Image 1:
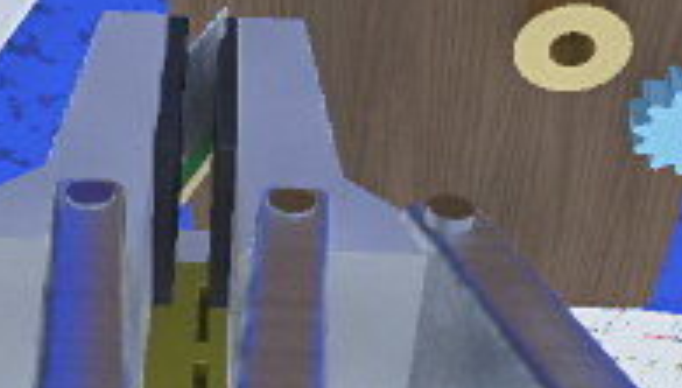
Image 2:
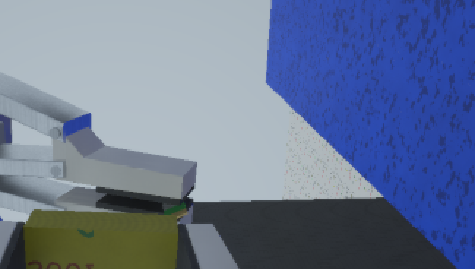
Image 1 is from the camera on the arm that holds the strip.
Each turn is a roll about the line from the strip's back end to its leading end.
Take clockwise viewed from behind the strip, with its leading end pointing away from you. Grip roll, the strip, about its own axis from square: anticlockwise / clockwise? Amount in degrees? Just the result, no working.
28° clockwise
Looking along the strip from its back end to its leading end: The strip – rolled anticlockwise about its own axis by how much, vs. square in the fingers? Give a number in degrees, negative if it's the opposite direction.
-28
